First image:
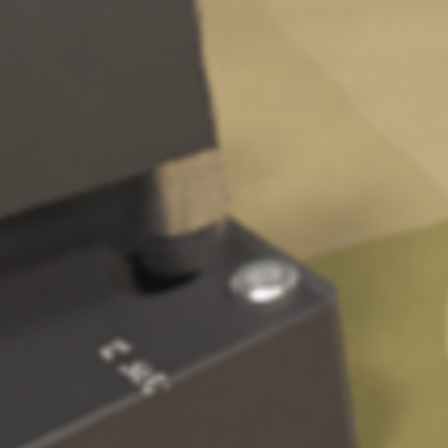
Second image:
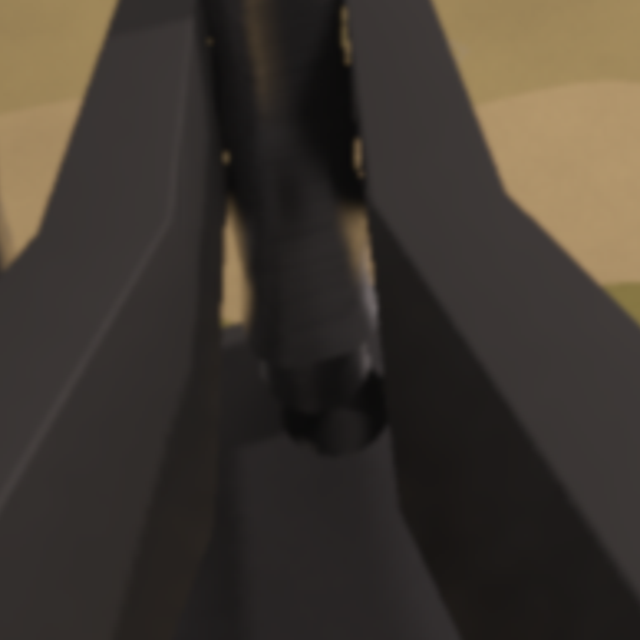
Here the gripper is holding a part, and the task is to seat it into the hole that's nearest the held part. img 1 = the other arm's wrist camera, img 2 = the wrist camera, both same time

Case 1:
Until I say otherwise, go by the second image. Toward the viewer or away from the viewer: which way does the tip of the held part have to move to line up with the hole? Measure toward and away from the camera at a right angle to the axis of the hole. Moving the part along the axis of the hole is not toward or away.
Toward
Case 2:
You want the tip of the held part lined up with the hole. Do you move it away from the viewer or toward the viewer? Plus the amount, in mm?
Toward, 3 mm
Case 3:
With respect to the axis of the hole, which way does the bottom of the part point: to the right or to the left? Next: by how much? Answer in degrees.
Right, 0.2°
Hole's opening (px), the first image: (157, 270)
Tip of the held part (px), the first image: (186, 251)
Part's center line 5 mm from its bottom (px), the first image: (177, 206)
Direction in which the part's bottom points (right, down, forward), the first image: [0.06, 0.86, 0.50]
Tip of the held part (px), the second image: (315, 368)
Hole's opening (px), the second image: (335, 404)
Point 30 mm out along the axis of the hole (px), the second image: (297, 59)
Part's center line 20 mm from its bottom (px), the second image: (289, 149)
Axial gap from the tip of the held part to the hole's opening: 0 mm
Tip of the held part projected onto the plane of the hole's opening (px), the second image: (315, 369)
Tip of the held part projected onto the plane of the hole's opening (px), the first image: (186, 253)
